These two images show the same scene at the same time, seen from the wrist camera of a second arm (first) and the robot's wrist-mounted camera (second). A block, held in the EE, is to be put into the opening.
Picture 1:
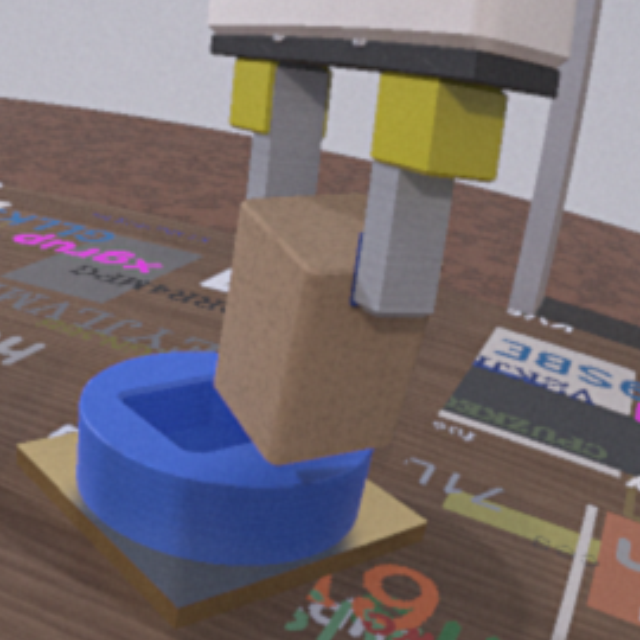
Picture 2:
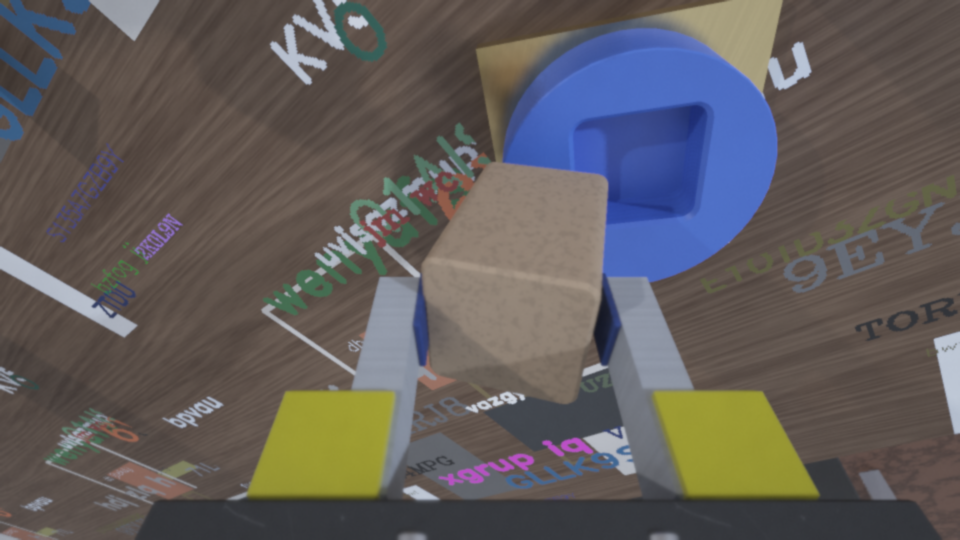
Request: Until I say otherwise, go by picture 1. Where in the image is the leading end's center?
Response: [301, 413]
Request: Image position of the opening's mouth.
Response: [208, 410]
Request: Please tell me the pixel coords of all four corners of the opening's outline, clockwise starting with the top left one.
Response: [116, 394], [222, 374], [302, 427], [192, 453]
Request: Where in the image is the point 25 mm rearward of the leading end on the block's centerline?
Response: [319, 334]
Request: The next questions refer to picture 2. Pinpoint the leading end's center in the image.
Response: [539, 221]
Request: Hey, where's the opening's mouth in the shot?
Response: [637, 174]
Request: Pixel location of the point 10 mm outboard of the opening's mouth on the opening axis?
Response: [643, 189]
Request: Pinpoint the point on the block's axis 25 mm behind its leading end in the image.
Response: [526, 264]
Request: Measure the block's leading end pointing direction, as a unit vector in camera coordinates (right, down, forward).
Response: [0.26, -0.57, 0.78]
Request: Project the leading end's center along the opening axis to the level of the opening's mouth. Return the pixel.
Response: [538, 200]
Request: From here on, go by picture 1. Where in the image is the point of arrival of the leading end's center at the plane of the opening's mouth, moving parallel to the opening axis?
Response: [293, 456]
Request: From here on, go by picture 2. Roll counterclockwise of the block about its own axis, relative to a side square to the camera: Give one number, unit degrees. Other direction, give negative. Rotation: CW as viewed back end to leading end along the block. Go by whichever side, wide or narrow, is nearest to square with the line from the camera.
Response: +10
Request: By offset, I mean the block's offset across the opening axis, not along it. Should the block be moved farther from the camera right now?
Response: No
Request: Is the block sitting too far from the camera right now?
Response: Yes
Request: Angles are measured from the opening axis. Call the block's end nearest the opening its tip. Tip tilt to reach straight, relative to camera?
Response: 7° toward the camera.
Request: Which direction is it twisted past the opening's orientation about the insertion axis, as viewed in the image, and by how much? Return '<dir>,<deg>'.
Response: clockwise,11
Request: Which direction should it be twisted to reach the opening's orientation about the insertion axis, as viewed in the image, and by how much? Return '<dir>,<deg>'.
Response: counterclockwise,11
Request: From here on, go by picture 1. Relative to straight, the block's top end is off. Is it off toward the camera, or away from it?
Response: toward
